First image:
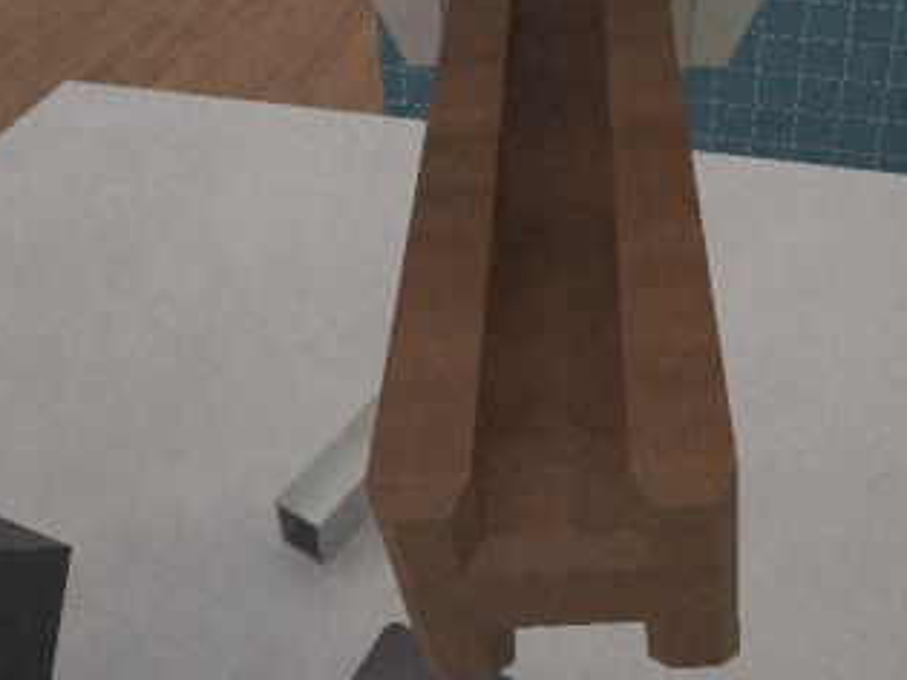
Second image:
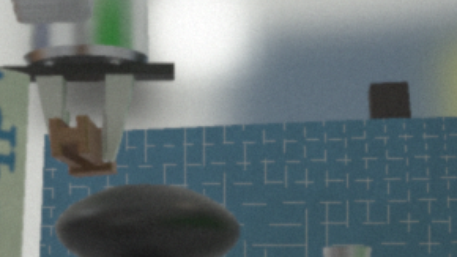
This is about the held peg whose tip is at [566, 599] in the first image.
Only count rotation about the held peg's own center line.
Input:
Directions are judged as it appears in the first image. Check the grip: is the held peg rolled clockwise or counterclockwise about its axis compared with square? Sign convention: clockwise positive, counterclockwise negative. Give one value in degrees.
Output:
-5

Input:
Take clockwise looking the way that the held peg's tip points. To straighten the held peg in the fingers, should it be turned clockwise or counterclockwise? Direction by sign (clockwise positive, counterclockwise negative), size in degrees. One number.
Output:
-5

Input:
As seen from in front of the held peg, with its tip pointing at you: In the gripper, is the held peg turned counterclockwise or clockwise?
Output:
counterclockwise
